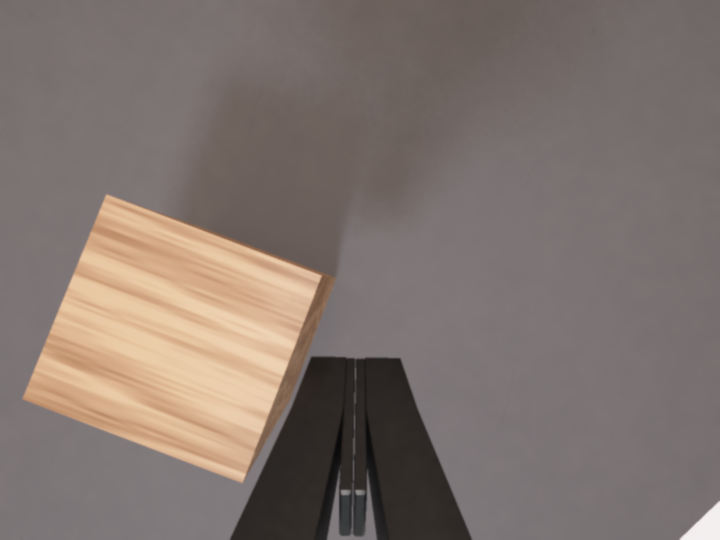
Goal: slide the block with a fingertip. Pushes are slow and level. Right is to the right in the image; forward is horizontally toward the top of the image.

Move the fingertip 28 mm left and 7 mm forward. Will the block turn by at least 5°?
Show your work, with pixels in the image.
The push goes from [355, 376] to [252, 351].
In the image, it goes mostly left.
The center of mass is at [220, 322]. Projected to the push's height, it's at [184, 333].
The push's line passes through the center of mass.
Pushing left, through the center of mass, slides it with almost no turn.
Answer: No.

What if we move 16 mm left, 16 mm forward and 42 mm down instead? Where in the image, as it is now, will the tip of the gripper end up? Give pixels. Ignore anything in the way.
[315, 305]

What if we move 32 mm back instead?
[355, 494]

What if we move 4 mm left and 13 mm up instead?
[338, 392]

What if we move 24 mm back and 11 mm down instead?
[355, 446]
